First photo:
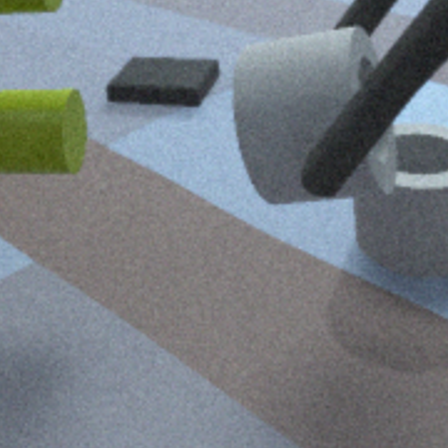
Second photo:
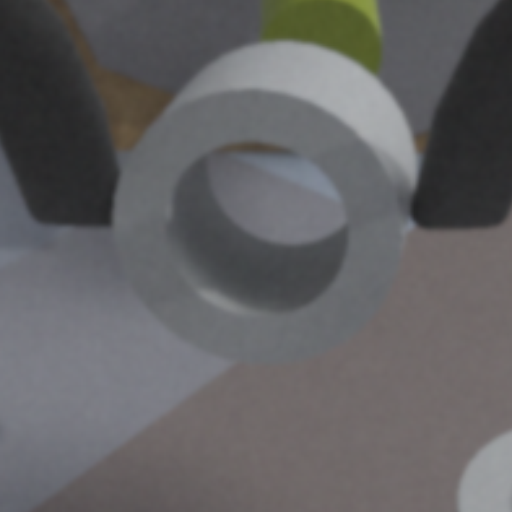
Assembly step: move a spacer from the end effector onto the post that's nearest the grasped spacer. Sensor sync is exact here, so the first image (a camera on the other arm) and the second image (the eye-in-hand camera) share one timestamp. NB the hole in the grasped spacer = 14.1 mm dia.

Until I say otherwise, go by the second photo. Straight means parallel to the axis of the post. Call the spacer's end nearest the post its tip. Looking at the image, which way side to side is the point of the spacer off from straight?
Right
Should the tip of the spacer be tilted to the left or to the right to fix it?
The tip should be tilted to the left.
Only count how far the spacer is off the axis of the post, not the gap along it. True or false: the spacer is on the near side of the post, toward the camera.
True
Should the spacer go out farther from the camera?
Yes
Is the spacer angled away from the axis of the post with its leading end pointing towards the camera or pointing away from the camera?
Away
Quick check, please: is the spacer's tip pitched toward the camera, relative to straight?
No
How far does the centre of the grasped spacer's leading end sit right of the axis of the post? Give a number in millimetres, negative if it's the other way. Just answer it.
-3.6
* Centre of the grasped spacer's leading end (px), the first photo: (261, 123)
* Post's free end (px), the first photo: (75, 131)
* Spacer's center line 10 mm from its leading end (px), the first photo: (330, 114)
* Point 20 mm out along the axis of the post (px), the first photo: (204, 129)
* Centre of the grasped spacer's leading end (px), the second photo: (287, 167)
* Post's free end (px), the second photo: (321, 54)
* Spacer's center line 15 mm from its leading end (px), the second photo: (257, 226)
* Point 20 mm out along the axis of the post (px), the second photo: (327, 146)
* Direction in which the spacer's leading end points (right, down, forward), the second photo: [0.14, -0.32, 0.94]
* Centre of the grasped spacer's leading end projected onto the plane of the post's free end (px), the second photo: (285, 29)
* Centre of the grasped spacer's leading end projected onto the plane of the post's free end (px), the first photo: (66, 125)
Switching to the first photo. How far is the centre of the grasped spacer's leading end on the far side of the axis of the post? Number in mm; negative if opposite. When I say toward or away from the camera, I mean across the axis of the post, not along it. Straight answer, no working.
-4.6
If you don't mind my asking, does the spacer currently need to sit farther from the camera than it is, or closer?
farther
